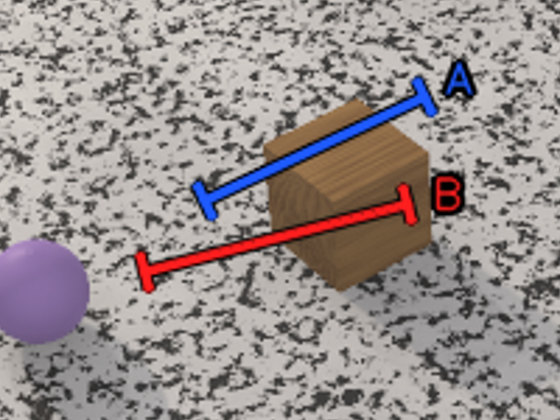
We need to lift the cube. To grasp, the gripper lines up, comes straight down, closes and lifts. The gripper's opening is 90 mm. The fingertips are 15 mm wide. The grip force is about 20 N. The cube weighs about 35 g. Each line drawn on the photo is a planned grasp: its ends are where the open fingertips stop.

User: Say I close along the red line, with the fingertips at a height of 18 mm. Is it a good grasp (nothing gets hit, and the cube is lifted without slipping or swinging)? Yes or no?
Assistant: No
